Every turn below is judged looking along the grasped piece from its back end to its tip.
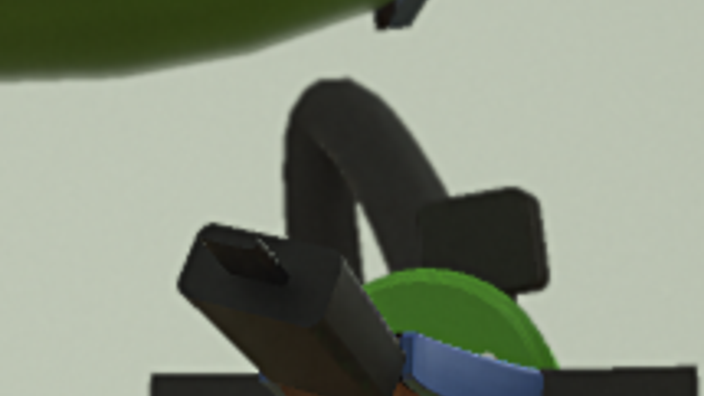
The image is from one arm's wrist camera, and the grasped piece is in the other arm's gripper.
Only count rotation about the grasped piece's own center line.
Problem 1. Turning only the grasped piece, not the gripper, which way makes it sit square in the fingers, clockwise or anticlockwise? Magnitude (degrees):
15° clockwise

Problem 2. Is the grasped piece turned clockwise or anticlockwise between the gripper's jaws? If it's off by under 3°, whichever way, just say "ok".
Anticlockwise
